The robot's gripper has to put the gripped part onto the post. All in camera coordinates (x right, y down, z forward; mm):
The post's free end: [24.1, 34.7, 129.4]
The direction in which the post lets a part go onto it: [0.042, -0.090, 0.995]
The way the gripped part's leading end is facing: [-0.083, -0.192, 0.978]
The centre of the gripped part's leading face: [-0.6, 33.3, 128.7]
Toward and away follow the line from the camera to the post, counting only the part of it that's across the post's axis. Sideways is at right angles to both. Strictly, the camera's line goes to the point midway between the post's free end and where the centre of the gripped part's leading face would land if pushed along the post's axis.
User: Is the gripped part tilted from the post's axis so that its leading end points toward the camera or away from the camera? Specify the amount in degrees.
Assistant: toward, 7 degrees

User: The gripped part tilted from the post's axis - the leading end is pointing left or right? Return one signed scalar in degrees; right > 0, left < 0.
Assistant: -6

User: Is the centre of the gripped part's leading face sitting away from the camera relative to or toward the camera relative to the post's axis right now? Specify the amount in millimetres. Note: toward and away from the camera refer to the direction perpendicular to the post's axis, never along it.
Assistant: toward, 5.0 mm

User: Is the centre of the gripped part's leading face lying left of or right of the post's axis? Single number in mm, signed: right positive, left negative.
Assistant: -24.2
